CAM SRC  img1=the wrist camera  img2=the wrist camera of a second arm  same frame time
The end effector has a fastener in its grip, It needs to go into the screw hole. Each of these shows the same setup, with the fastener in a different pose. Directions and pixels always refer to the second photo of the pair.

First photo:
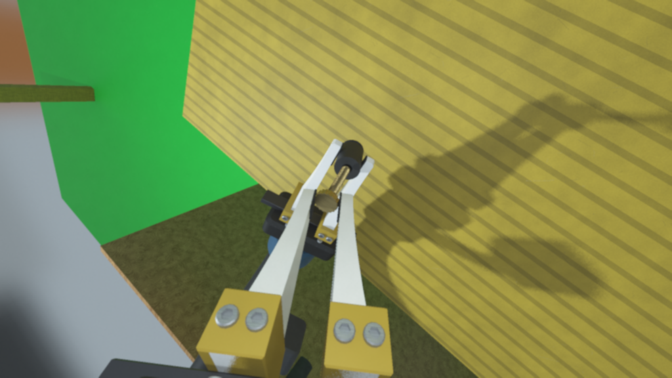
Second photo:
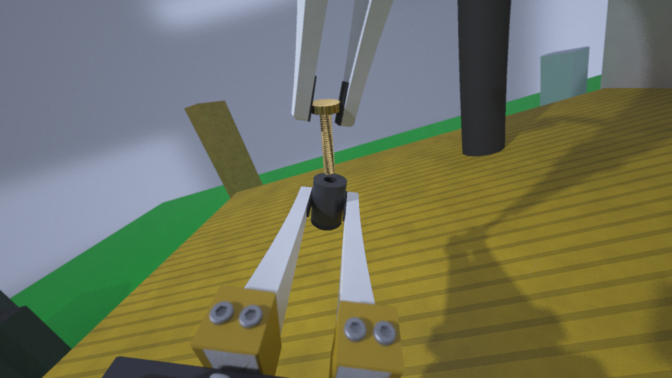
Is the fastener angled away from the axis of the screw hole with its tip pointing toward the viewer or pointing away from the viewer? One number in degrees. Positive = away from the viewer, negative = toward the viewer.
5
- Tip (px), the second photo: (329,172)
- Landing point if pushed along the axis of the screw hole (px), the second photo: (328,178)
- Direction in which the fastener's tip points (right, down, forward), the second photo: [0.05, 0.84, 0.54]

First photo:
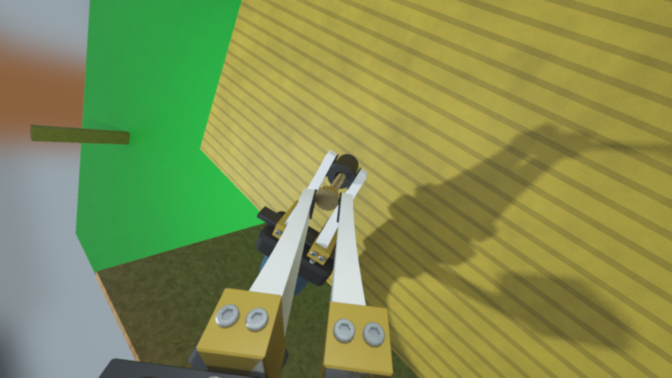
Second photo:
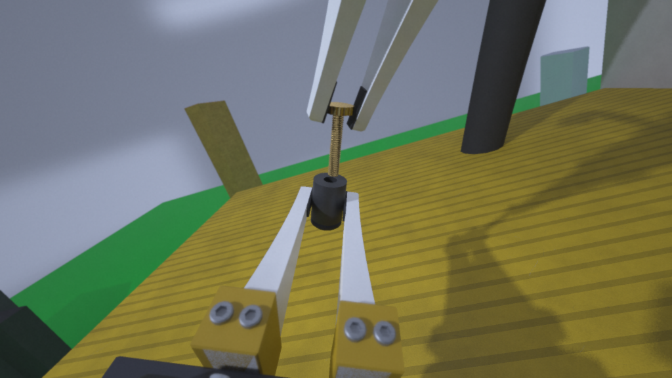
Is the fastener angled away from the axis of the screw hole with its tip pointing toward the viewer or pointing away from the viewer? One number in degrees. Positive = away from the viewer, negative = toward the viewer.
0
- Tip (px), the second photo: (333,174)
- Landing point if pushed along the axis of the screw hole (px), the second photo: (332,178)
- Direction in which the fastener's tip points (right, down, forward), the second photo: [-0.08, 0.88, 0.47]

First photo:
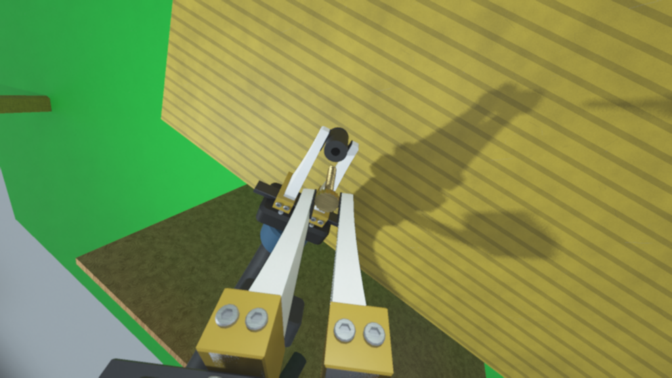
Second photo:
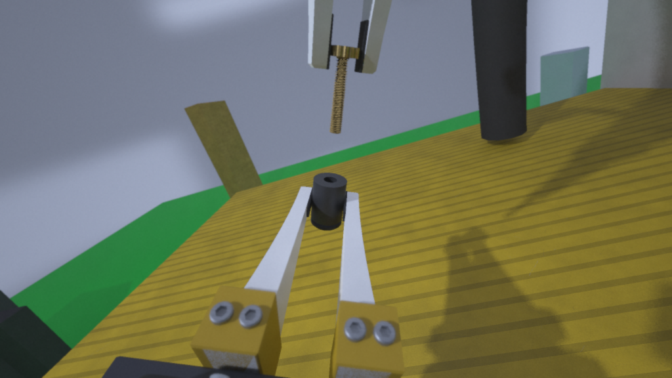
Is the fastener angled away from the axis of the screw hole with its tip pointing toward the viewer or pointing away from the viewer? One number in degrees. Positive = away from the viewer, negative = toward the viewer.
0
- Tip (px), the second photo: (335,132)
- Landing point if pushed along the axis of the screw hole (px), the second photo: (330,179)
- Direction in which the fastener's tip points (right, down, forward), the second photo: [-0.10, 0.88, 0.46]
